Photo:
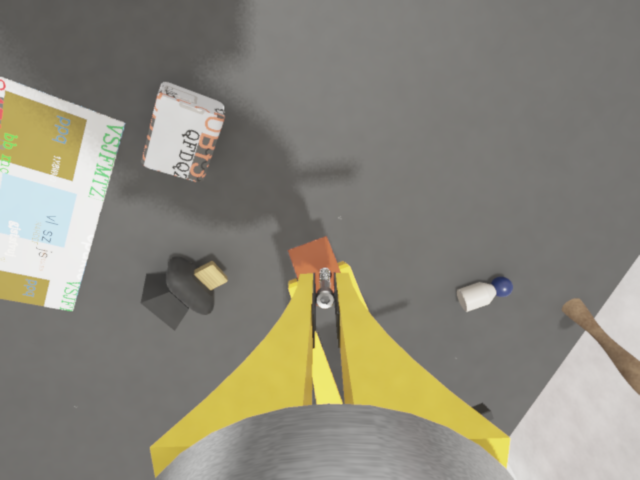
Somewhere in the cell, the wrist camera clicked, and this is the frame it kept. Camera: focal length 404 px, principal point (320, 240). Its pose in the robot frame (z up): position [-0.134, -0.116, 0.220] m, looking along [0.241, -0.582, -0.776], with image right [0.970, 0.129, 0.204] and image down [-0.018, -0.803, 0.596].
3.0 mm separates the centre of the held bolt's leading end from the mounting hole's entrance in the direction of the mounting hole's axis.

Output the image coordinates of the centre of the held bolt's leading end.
(324, 272)
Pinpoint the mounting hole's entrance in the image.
(325, 274)
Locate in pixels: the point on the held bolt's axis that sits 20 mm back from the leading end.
(324, 287)
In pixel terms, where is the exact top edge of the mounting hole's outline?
(325, 268)
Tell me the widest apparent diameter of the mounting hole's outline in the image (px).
13 px
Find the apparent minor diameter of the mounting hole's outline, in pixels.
13 px
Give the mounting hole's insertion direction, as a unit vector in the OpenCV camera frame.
[0.05, 0.33, 0.94]
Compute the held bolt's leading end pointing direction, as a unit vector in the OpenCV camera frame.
[0.01, -0.26, 0.97]
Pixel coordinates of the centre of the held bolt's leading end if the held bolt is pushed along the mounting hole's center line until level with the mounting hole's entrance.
(324, 273)
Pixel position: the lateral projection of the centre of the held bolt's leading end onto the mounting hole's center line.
(325, 273)
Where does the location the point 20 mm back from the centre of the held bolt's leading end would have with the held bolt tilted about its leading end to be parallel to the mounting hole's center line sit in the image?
(322, 260)
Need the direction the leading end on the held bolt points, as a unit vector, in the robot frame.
[0.24, -0.35, -0.90]
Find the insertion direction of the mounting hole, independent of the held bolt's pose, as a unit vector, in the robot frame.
[0.27, -0.81, -0.52]
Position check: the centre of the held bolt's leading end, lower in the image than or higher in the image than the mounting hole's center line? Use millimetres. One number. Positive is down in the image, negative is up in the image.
-0.5
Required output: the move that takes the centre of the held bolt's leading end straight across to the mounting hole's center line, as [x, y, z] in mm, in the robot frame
[0.2, -0.2, 0.5]
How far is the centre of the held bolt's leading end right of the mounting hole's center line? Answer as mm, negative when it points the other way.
-0.3
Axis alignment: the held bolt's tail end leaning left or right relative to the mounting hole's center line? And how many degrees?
right, 2°
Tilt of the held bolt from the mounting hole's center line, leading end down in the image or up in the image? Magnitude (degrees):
up, 35°
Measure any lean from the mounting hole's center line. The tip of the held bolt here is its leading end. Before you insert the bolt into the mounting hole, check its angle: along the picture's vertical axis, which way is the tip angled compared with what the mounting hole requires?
Up
